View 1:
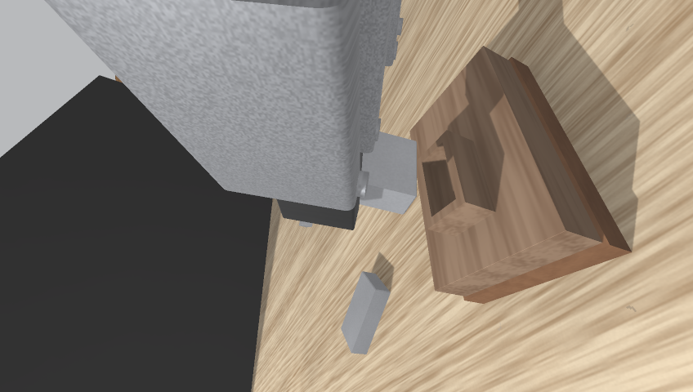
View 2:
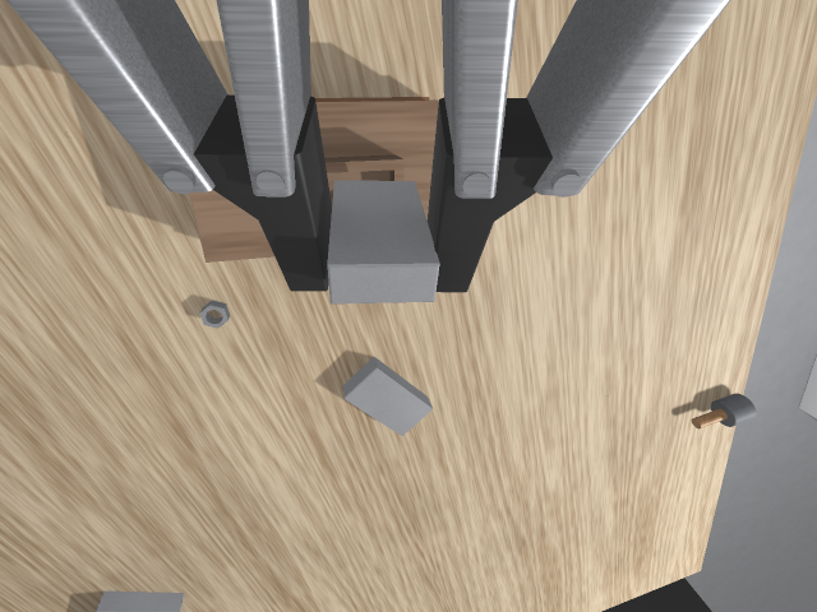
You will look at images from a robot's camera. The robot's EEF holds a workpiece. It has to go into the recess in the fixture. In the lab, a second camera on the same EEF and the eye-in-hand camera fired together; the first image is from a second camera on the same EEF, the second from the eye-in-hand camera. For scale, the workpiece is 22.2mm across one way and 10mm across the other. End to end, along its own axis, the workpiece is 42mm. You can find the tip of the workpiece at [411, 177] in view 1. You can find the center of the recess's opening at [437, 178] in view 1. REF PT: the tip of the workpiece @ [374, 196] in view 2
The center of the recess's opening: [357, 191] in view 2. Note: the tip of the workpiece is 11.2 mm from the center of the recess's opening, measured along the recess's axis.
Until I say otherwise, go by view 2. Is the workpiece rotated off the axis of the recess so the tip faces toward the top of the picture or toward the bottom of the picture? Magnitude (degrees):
up, 13 deg
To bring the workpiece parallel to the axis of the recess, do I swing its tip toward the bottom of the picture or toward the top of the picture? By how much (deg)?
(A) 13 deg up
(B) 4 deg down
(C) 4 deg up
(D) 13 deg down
D
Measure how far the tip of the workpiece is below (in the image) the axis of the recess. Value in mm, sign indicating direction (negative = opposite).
-0.3
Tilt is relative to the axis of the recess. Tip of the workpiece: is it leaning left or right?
Right.
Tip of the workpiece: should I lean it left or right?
Left.
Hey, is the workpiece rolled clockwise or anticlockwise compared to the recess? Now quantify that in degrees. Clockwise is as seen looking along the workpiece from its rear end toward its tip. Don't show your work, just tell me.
clockwise, 1 deg
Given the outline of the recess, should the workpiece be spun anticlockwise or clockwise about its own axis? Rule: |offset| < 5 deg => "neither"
neither
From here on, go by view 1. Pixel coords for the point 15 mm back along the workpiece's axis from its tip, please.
[365, 165]
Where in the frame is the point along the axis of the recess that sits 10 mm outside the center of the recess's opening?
[412, 170]
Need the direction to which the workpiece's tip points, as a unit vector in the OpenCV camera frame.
[0.97, 0.23, 0.11]
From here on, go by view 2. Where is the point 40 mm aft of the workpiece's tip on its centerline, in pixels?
[383, 280]
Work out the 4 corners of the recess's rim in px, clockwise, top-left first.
[316, 173], [394, 169], [395, 207], [320, 212]
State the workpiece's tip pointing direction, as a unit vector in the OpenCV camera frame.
[-0.09, -0.63, 0.77]
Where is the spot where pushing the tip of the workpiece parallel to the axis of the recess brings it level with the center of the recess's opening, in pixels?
[368, 189]
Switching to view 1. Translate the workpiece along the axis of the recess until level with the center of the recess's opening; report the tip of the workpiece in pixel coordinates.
[439, 186]
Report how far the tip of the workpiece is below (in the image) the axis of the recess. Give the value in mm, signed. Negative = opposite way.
2.3
